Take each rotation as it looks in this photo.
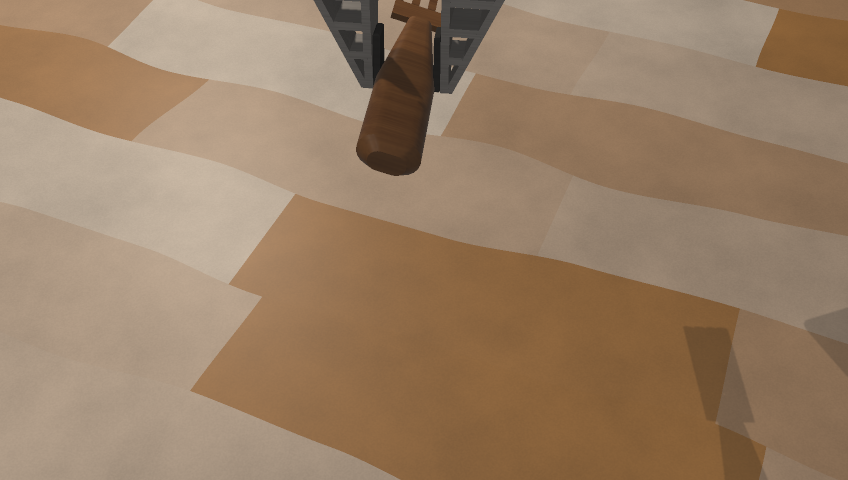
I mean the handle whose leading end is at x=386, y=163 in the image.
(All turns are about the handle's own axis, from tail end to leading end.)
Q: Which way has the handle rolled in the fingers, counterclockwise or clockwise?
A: clockwise
